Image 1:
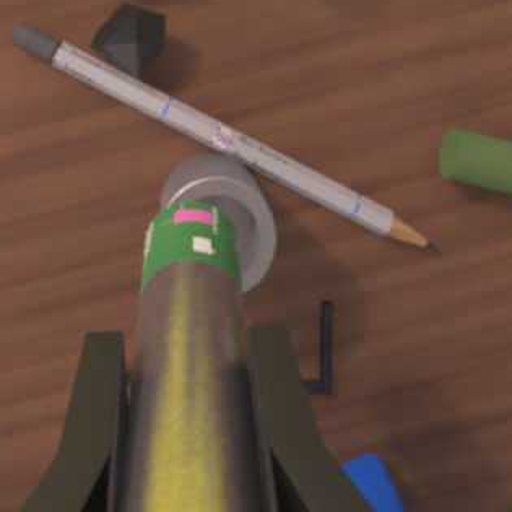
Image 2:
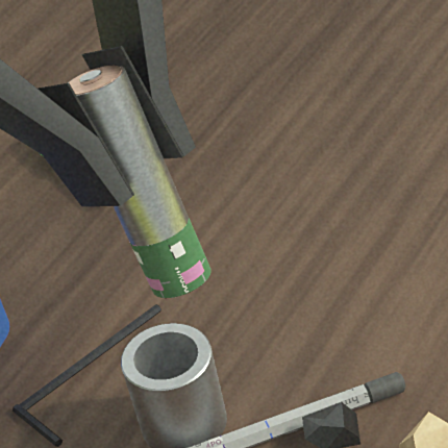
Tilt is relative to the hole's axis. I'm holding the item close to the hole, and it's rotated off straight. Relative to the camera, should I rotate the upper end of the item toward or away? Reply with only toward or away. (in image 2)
toward

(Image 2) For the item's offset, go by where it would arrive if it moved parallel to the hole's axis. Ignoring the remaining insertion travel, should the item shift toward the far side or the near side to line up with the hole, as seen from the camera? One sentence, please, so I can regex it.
It should shift toward the far side.

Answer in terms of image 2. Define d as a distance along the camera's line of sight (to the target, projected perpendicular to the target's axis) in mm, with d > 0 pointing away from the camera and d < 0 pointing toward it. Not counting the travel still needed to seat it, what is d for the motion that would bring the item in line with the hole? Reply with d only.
3

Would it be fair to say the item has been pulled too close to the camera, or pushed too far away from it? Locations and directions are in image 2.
pulled

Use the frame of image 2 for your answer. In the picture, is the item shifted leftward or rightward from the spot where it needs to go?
It's shifted rightward.

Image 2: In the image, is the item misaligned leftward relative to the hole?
No

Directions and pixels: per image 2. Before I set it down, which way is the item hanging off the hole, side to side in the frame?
Right

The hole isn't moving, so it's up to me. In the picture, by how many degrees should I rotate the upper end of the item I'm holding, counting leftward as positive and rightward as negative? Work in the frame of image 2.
-9°

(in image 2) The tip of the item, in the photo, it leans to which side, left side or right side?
right

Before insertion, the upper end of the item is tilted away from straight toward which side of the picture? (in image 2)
Left
